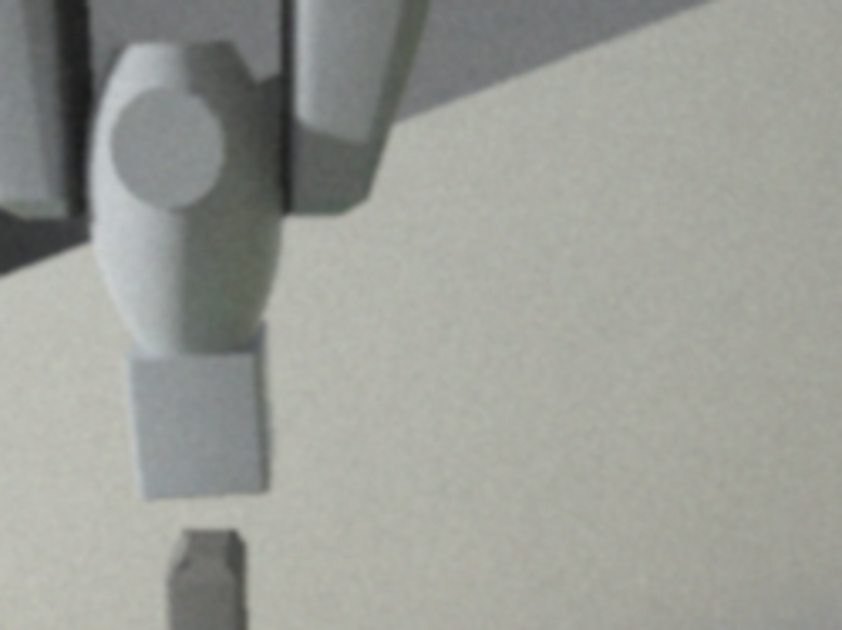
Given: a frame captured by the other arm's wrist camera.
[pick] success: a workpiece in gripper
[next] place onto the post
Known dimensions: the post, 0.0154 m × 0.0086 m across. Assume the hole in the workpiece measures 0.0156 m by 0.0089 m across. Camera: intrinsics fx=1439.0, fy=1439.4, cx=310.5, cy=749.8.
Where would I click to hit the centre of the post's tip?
(206, 544)
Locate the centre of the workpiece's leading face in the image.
(209, 472)
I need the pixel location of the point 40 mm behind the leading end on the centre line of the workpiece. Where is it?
(175, 68)
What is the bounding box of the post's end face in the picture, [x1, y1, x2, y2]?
[172, 527, 238, 562]
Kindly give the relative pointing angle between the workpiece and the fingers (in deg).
3°
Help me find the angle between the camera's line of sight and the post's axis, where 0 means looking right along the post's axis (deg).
73°
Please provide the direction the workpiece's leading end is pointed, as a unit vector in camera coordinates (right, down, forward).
[0.05, 0.90, 0.43]
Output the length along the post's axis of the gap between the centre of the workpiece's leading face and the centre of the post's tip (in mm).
9 mm
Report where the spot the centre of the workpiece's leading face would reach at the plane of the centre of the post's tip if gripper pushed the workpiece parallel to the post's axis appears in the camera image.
(212, 554)
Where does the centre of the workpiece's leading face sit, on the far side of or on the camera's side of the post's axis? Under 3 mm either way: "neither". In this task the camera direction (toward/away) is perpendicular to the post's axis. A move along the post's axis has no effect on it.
Camera's side
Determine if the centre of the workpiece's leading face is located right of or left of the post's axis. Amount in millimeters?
Right, 1 mm
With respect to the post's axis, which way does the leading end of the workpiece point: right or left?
Right
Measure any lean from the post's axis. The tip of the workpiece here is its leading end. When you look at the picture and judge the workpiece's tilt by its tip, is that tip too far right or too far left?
The tip is too far right.
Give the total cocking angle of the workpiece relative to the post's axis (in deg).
3°
